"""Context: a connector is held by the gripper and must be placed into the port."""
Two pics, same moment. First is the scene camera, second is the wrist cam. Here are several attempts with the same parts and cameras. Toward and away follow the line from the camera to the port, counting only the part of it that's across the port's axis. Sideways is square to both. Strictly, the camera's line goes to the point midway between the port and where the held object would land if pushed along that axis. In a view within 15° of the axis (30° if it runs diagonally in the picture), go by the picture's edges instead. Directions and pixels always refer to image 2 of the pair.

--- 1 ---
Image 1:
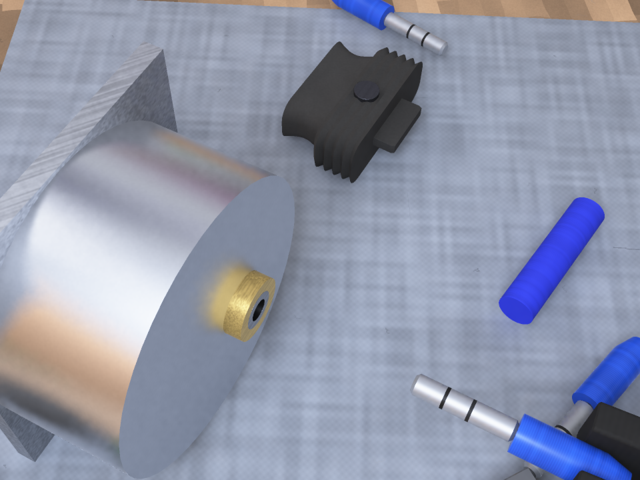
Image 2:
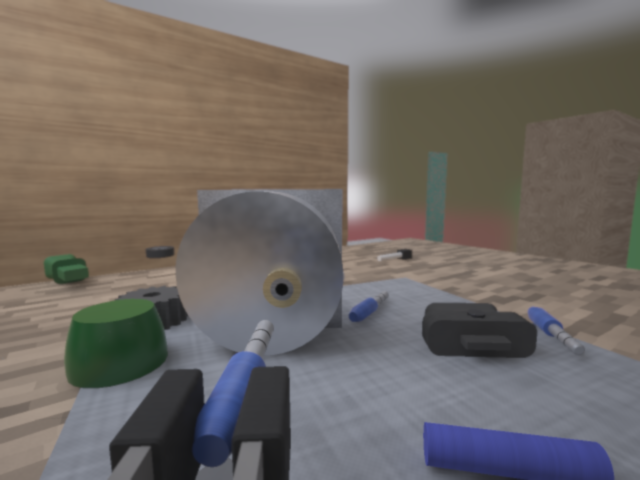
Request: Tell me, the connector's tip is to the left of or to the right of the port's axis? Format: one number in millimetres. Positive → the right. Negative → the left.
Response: 0
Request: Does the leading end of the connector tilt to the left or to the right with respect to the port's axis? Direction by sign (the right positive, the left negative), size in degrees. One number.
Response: 0
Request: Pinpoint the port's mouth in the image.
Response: (281, 289)

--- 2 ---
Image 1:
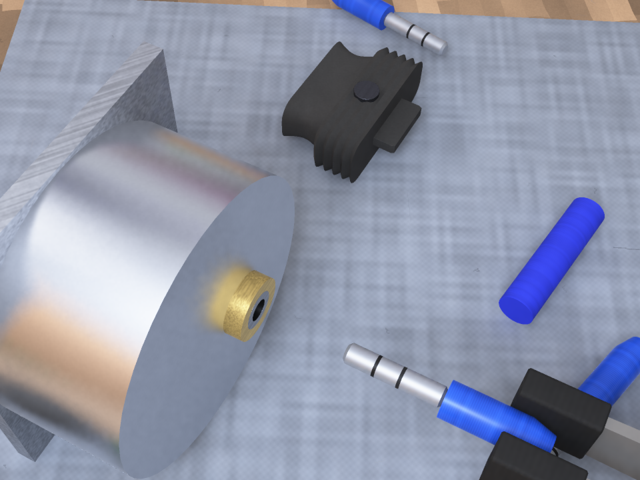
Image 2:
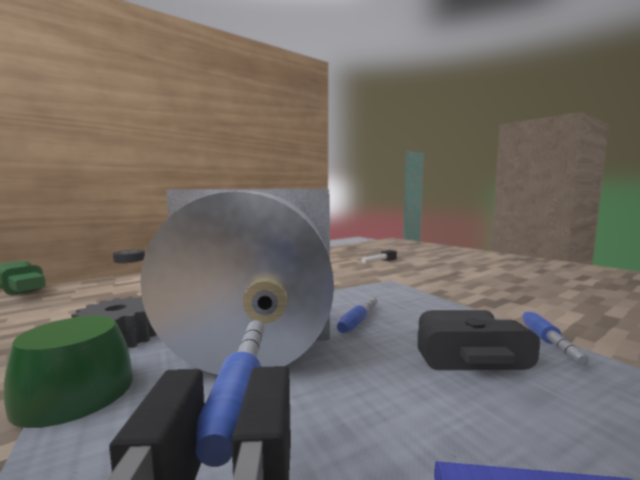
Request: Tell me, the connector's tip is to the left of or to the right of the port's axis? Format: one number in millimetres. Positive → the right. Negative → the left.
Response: 0
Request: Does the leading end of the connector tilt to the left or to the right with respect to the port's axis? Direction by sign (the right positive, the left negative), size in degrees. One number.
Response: 0
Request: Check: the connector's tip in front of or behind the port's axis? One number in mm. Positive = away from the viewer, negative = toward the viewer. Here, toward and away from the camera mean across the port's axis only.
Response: 0
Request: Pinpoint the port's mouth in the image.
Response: (264, 302)
